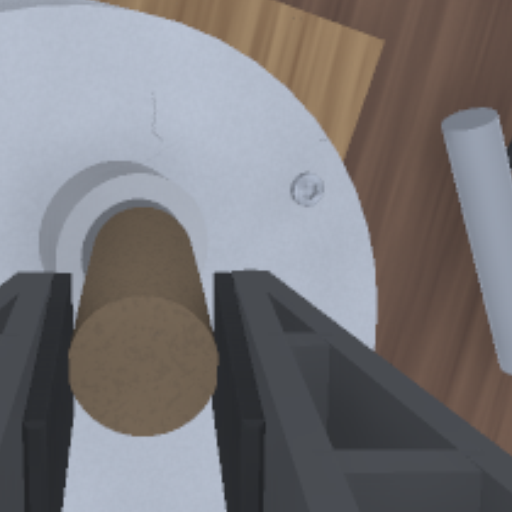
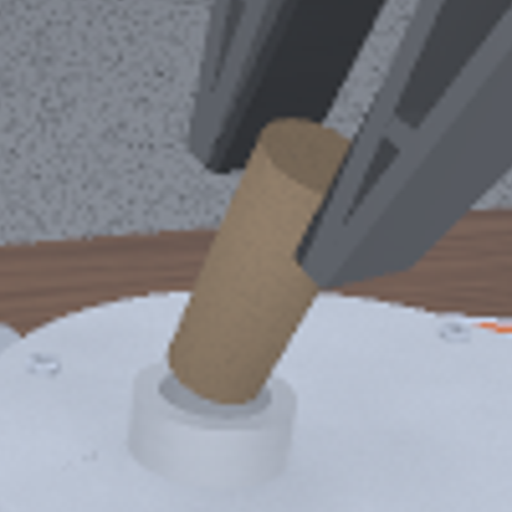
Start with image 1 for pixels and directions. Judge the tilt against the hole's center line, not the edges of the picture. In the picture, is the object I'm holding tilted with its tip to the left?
No
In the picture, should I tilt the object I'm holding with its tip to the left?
Yes
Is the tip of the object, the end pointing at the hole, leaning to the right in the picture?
Yes
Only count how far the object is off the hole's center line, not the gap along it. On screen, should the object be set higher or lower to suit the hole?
lower
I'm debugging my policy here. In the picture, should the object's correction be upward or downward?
Downward
